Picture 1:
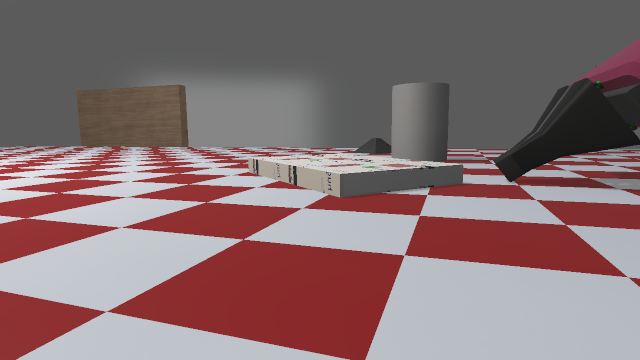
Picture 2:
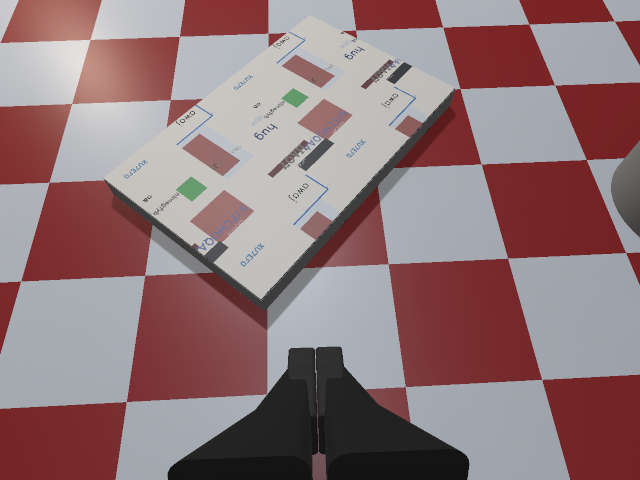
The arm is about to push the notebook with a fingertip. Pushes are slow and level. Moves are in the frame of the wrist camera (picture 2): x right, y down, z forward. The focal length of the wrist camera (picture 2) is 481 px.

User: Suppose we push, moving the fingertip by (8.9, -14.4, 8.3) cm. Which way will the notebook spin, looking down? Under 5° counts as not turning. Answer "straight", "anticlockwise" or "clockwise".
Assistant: straight
